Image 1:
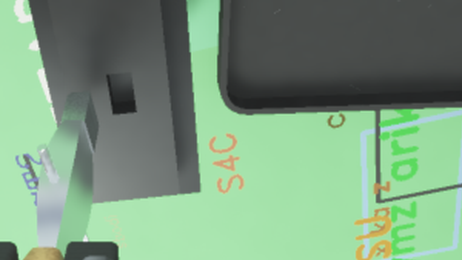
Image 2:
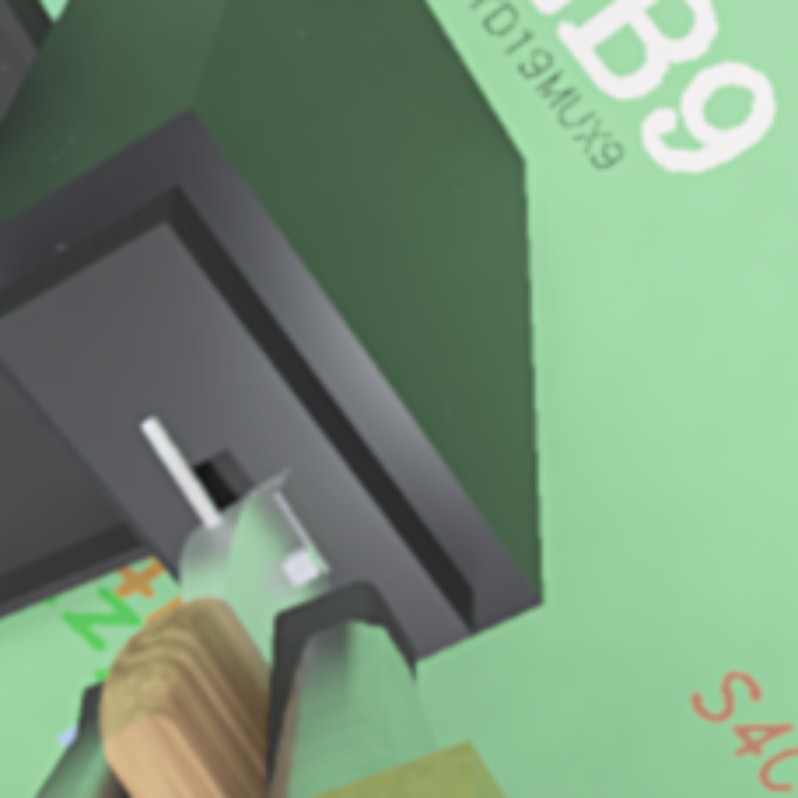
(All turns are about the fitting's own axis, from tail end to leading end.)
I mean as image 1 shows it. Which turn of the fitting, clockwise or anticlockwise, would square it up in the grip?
clockwise
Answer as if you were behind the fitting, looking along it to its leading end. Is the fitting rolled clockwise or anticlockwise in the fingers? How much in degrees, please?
anticlockwise, 7.1 degrees
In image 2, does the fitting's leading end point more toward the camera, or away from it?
away
